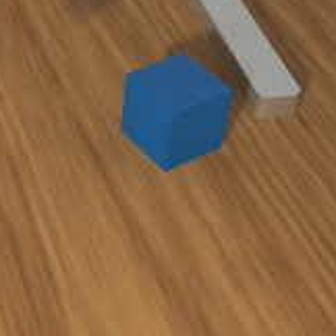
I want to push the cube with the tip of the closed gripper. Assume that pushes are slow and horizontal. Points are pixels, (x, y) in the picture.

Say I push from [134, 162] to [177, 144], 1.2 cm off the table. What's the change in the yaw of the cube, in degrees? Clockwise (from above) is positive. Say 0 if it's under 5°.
-20
